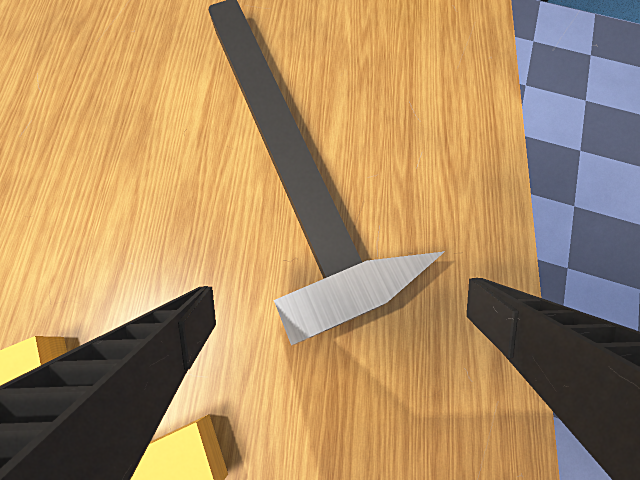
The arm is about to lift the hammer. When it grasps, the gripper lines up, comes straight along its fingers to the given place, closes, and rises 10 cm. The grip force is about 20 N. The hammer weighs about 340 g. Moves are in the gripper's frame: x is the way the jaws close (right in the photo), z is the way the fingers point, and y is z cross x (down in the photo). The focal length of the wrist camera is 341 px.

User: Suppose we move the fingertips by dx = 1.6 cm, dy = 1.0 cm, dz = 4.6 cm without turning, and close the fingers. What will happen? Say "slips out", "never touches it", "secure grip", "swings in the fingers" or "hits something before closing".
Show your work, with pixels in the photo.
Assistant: Open fingertips: (269, 287) and (457, 281)
Their height above the table: 0.8 cm
Way in: clear.
The fingers overlap it by 2.2 cm from their tips.
Width at the pads: 7.4 cm
Once gripped, the pads press on it head-on.
Weight: about 340 g
Center of mass: (337, 270)
The pads can hold that.
Answer: secure grip
